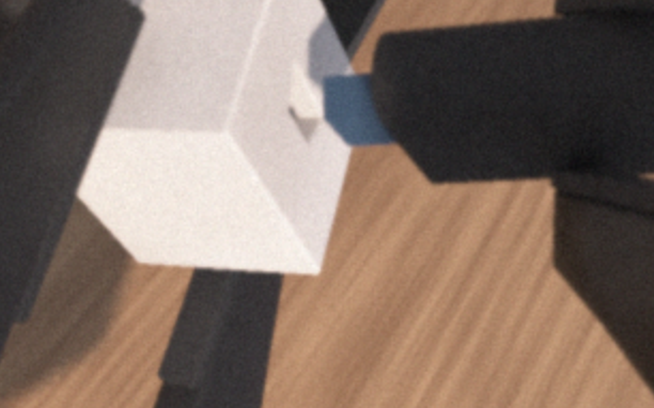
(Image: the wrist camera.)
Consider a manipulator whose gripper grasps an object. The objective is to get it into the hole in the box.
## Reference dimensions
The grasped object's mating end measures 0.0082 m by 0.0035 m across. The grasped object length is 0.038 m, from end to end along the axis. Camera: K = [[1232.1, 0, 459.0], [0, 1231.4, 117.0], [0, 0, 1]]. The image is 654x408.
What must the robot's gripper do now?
Swing the object's back end 5° down in the image and 5° farther from the camera, pivoting on its leading end. Turn it 5° clockwise, as seen from its back end. Move the object 0.5 mm up in the image and 3.9 mm farther from the camera. Then guide it straight in.
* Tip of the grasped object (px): (338, 116)
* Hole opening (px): (305, 109)
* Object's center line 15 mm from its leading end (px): (496, 105)
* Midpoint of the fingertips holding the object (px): (575, 92)
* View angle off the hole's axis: 67°
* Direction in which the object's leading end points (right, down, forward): [-0.94, 0.06, 0.35]
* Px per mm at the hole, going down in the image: 10.7
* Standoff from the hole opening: 4.8 mm
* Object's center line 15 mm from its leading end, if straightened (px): (501, 120)
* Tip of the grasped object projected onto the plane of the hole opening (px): (288, 114)
